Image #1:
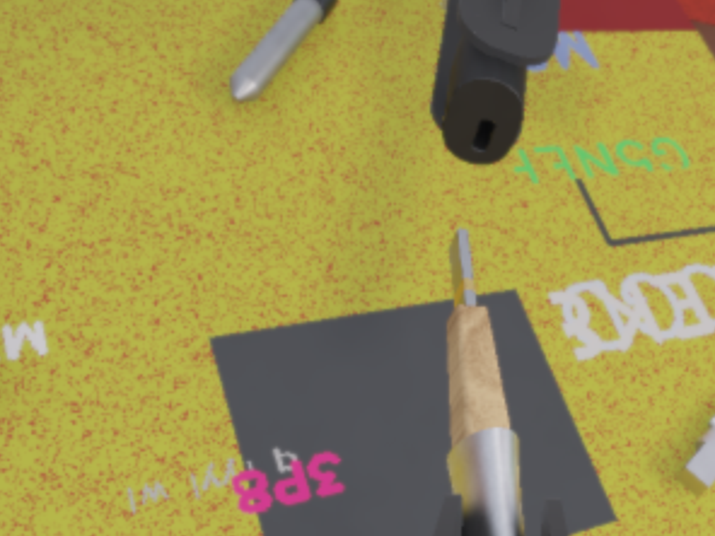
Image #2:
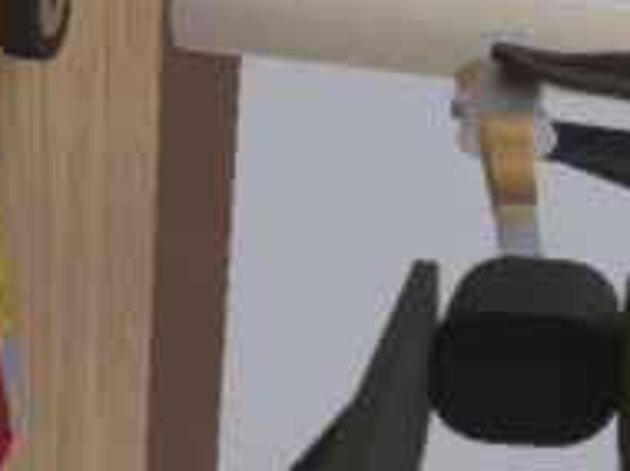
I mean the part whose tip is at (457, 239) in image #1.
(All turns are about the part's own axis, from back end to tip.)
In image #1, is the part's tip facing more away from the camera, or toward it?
Away

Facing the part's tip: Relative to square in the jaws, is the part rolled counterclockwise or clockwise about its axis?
Counterclockwise
